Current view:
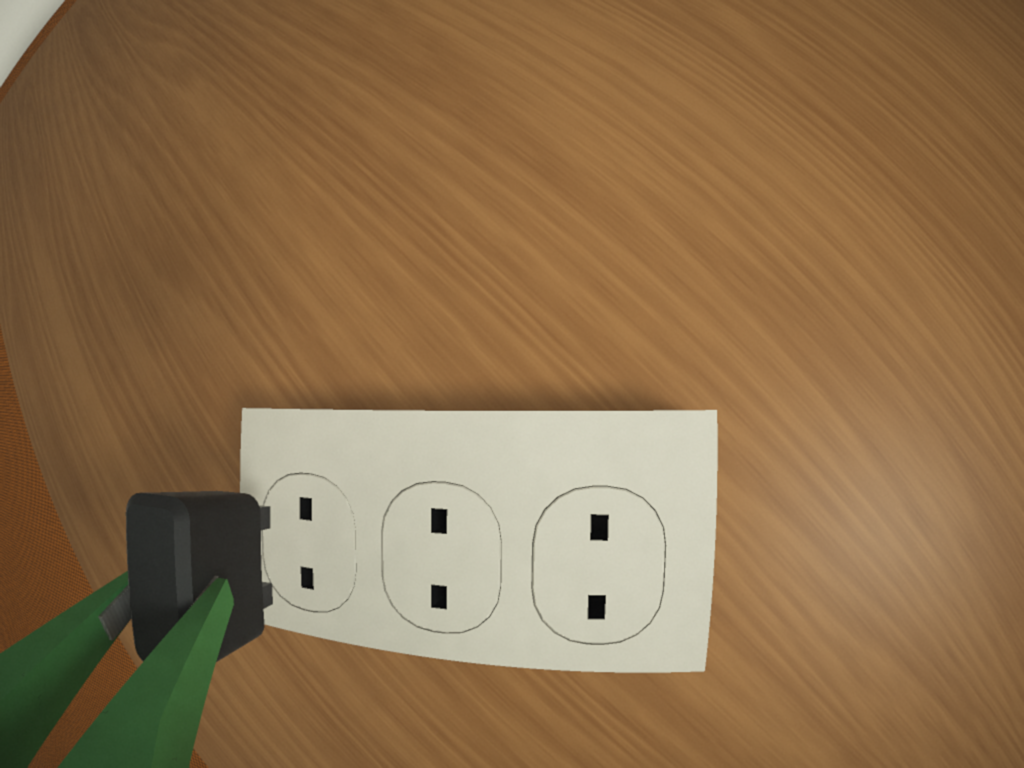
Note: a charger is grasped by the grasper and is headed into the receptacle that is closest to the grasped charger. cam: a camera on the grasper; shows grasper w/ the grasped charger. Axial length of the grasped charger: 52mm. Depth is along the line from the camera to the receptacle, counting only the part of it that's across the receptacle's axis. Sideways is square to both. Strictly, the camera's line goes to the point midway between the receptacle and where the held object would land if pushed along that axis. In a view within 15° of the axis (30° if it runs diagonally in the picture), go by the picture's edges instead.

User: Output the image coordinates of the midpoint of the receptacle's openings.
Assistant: (306, 543)
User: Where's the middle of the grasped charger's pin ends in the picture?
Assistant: (265, 555)
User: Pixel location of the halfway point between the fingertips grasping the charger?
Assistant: (186, 581)
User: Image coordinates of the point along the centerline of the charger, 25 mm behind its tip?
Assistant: (220, 568)
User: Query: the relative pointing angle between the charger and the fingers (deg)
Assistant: 25°
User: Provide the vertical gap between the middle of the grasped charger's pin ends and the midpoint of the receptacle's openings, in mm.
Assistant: 17 mm
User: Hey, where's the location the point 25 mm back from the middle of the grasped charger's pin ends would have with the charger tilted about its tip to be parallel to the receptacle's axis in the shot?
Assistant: (206, 570)
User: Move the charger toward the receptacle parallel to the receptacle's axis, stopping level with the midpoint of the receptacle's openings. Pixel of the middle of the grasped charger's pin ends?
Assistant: (298, 546)
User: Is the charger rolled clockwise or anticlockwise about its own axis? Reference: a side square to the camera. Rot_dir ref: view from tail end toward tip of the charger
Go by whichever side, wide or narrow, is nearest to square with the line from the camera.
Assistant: Clockwise
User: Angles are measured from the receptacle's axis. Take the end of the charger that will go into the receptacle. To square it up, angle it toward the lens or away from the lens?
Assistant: Toward the lens
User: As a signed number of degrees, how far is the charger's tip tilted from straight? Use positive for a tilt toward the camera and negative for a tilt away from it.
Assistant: -11°
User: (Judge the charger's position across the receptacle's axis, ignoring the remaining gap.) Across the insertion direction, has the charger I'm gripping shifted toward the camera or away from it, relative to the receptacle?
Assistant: It has shifted away from the camera.
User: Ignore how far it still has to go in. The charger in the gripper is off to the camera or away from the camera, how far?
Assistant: Away from the camera, 3 mm.
